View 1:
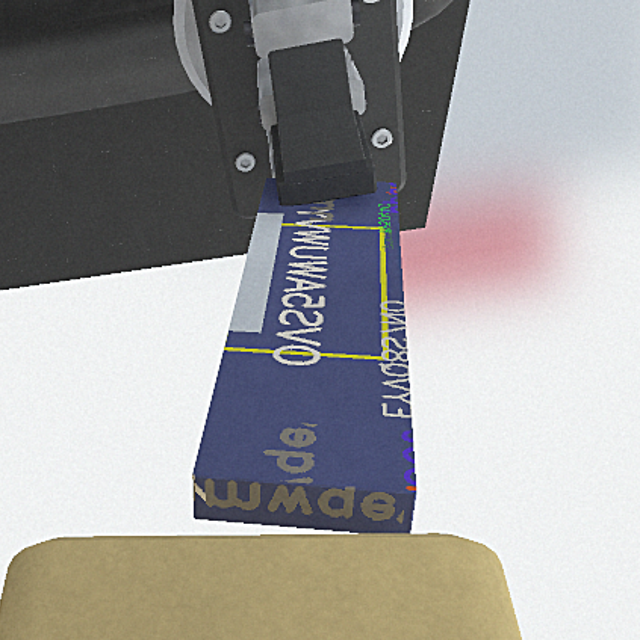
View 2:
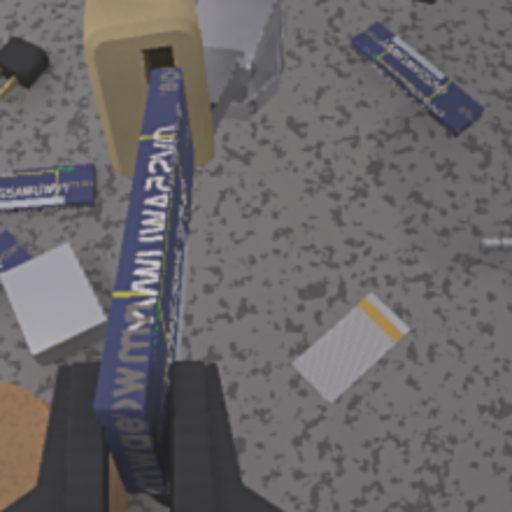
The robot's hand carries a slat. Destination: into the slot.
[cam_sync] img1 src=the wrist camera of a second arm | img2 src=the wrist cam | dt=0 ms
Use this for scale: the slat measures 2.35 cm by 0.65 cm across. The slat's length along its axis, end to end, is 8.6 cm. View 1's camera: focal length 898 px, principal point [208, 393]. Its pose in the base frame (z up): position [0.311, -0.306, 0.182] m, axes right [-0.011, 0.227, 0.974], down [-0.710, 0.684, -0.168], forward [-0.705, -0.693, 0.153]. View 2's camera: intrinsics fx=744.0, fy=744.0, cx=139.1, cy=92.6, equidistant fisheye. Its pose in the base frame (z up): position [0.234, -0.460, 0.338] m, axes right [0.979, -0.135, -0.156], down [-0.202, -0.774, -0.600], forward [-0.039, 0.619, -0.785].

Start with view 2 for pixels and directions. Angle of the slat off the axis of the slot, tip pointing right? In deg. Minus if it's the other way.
8
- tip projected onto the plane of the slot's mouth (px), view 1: [306, 575]
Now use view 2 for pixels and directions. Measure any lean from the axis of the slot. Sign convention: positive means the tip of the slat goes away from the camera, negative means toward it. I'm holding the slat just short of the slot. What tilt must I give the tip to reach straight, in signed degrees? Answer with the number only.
-7
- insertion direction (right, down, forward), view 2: [-0.05, -0.61, 0.79]
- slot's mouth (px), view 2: [164, 89]
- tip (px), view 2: [174, 113]
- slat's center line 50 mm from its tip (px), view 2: [155, 274]
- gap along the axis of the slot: 8.9 mm
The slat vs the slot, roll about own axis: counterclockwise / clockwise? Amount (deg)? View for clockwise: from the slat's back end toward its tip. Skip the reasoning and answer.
counterclockwise, 1°
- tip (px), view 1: [301, 507]
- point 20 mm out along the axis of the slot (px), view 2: [171, 146]
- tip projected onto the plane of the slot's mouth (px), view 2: [170, 88]
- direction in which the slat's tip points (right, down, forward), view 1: [-0.14, 0.57, -0.81]
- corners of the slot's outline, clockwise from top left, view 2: [141, 50], [172, 45], [184, 126], [156, 130]
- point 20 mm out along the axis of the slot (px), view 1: [296, 443]
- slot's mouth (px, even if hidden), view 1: [306, 585]
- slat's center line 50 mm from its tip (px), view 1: [321, 287]
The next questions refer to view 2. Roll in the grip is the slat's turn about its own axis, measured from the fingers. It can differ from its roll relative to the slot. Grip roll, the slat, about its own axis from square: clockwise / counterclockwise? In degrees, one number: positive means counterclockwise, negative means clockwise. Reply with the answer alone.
9
